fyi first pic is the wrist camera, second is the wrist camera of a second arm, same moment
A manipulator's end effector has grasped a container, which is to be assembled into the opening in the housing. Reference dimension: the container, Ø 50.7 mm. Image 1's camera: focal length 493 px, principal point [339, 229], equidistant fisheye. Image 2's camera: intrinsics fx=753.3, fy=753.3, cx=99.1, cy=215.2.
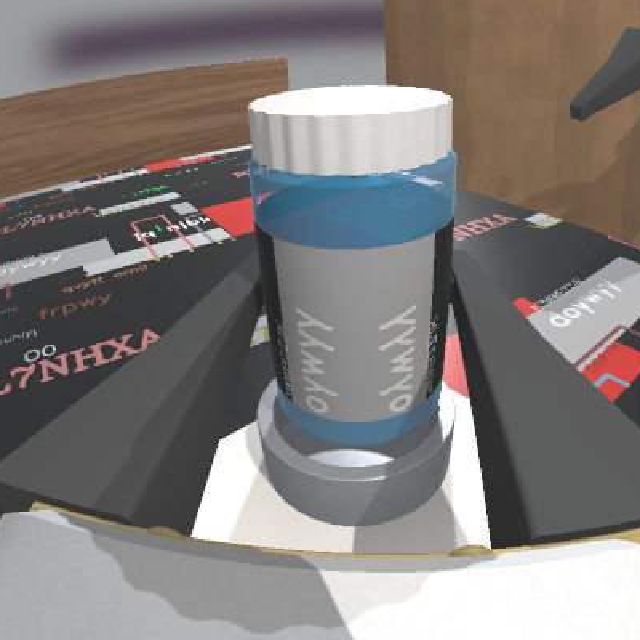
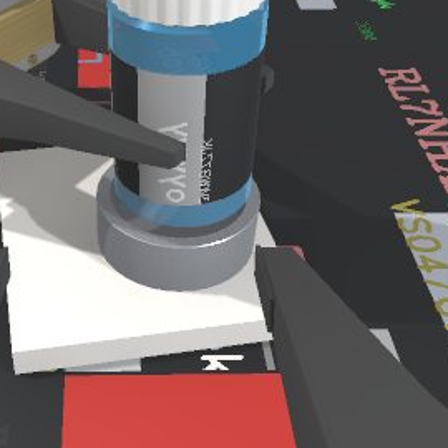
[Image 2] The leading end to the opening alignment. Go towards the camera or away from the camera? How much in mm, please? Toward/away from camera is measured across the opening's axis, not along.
Away, 2.4 mm
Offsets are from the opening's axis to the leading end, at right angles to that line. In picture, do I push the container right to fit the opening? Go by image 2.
No
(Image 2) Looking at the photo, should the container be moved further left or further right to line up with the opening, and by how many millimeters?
Further left, 1.5 mm
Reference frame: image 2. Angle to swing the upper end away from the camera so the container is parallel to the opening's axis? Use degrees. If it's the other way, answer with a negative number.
-1
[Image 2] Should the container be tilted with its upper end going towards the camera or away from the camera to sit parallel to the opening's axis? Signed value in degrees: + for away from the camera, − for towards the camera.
-1
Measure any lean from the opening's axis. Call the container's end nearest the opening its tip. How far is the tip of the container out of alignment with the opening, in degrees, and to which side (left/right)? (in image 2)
2 degrees, right
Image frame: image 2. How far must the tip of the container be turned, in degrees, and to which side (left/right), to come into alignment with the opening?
2 degrees, left
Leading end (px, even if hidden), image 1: [359, 390]
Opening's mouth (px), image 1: [355, 404]
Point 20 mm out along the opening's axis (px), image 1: [354, 354]
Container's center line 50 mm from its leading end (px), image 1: [355, 246]
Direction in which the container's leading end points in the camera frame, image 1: [0.04, 0.92, 0.40]
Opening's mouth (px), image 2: [177, 192]
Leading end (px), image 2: [182, 187]
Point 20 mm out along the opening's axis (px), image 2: [180, 149]
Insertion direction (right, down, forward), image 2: [0.02, 0.76, 0.65]
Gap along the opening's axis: 4.0 mm
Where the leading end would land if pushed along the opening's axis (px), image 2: [181, 196]
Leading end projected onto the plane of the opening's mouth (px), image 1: [360, 399]
